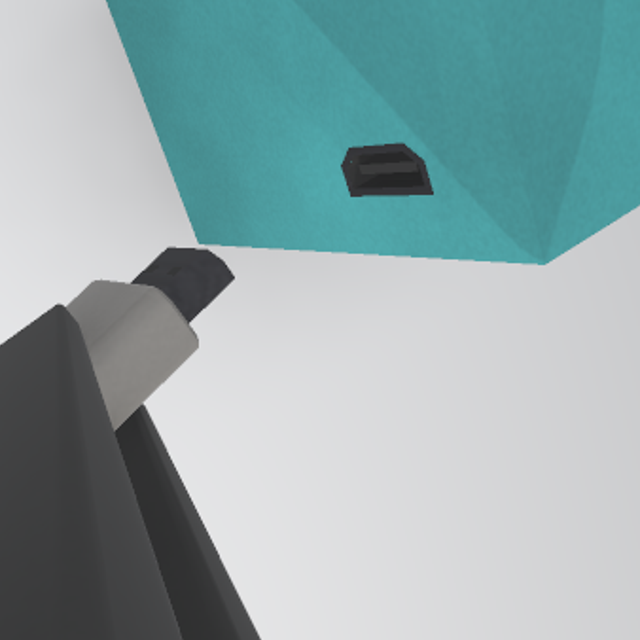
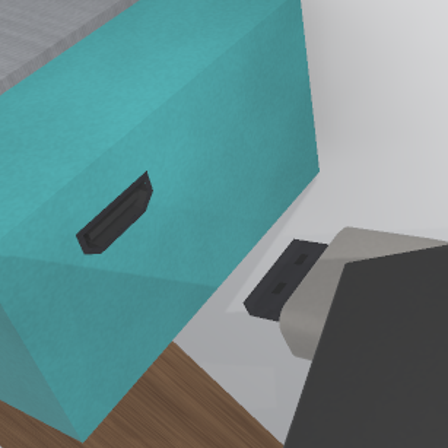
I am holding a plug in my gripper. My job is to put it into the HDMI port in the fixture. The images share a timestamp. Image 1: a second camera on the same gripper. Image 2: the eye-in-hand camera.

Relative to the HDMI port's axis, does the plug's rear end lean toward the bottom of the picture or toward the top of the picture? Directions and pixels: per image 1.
Down

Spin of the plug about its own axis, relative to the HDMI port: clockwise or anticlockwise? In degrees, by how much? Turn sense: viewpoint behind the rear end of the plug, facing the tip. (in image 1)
Anticlockwise, 1 degree

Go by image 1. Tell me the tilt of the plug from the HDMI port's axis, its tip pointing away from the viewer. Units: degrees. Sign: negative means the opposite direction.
-5

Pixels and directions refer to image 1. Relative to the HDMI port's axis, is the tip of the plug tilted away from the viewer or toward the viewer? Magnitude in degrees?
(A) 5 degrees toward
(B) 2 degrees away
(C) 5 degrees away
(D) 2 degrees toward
A

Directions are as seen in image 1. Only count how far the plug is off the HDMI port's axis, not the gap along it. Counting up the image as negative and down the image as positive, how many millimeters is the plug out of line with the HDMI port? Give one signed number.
-1.4 mm

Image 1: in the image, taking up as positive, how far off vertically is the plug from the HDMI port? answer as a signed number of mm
+1.4 mm
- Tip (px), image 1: [197, 260]
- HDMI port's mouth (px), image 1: [382, 170]
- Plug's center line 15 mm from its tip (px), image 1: [111, 343]
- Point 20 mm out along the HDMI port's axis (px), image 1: [262, 237]
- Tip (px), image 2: [273, 279]
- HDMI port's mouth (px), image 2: [118, 216]
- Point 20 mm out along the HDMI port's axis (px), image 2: [219, 257]
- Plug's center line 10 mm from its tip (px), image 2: [326, 290]
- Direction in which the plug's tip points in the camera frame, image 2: [-0.87, -0.12, 0.47]
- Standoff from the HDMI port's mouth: 29.1 mm
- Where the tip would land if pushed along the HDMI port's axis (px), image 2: [123, 219]
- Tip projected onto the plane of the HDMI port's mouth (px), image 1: [376, 161]
